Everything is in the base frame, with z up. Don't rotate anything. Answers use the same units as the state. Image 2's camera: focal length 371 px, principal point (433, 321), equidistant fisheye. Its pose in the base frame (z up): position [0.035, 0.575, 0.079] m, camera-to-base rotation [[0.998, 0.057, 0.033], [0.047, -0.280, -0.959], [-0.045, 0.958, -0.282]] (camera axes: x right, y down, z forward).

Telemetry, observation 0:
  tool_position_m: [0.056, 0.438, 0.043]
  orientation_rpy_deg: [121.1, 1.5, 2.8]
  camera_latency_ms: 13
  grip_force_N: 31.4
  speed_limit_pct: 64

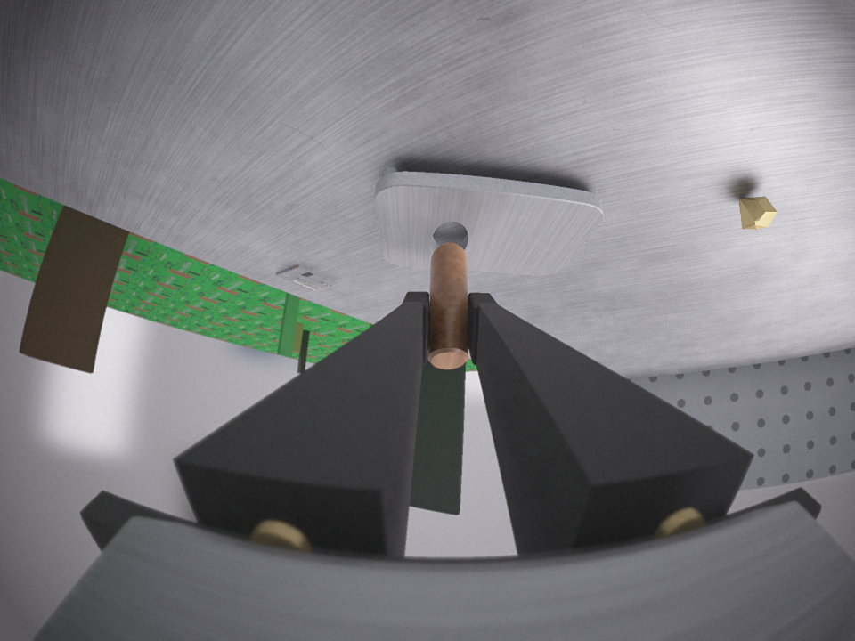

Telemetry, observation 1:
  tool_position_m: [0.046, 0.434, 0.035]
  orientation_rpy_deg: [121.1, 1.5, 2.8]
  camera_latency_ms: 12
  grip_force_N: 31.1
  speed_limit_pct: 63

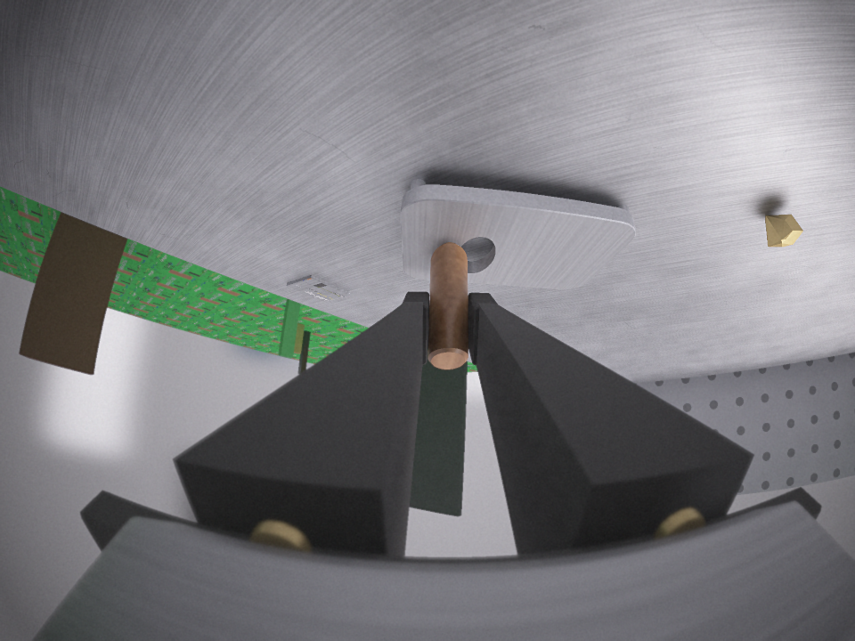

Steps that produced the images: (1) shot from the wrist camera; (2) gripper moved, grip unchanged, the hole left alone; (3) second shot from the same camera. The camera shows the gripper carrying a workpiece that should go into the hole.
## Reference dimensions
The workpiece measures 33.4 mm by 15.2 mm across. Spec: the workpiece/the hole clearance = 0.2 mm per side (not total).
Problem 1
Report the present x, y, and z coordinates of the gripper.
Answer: [0.046, 0.434, 0.035]
